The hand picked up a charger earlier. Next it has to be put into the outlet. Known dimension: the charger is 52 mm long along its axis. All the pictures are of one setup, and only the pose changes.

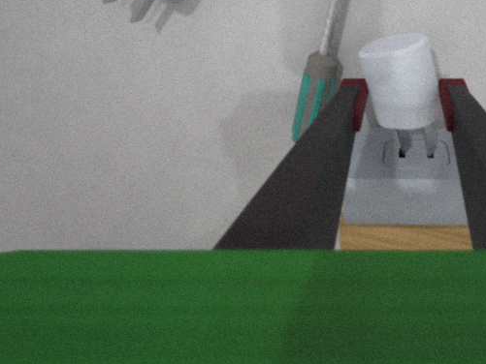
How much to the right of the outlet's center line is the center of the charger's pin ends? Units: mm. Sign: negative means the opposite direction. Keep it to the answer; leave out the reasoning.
1

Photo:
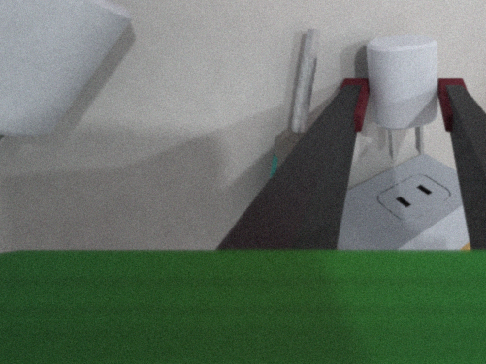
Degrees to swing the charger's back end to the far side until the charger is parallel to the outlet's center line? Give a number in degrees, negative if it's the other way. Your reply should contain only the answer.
-2
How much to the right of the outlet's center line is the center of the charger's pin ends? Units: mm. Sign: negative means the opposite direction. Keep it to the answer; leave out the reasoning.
-3

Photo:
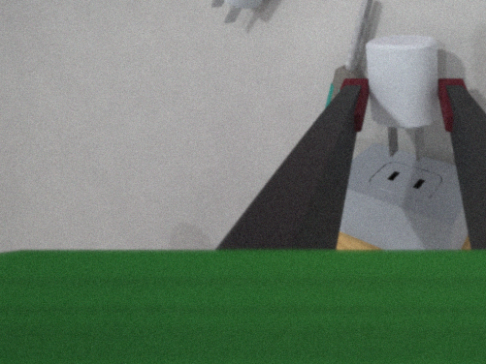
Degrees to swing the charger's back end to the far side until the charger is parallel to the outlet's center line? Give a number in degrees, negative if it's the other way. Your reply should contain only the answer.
-1
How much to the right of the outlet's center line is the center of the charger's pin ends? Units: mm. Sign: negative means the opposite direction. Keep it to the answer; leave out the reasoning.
0
